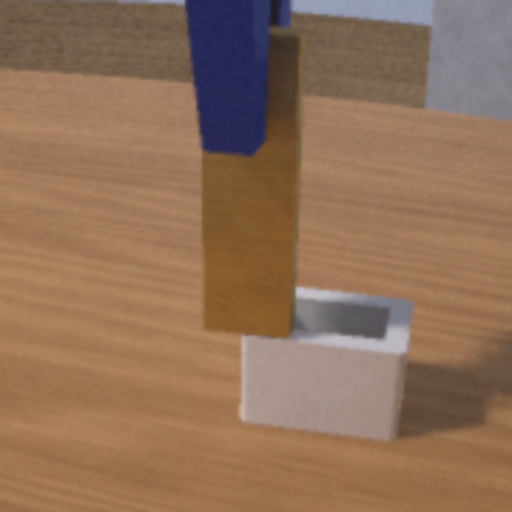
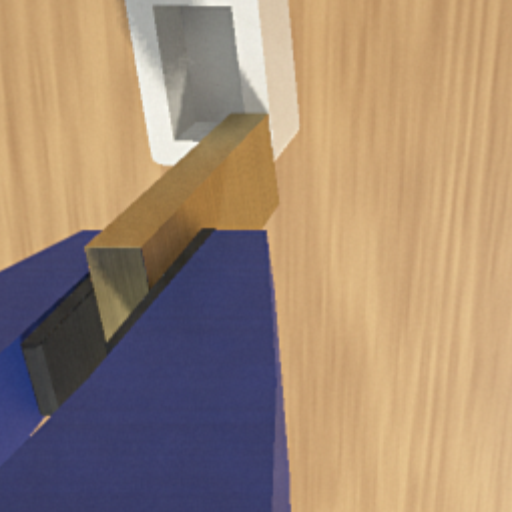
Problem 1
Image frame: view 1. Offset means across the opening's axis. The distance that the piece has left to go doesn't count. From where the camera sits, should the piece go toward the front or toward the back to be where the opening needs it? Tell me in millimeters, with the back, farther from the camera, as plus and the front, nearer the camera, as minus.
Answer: +5.6 mm
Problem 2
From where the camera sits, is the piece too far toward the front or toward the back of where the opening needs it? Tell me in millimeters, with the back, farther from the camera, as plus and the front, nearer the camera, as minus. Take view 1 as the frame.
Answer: -5.6 mm
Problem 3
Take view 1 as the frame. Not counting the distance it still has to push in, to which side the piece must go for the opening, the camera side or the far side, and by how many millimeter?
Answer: To the far side, 5.6 mm.
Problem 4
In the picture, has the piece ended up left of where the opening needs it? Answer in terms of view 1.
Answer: Yes
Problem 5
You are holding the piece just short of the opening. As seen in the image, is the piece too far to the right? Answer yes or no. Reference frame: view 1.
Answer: No
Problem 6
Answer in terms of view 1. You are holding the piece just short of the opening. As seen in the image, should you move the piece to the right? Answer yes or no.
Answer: Yes
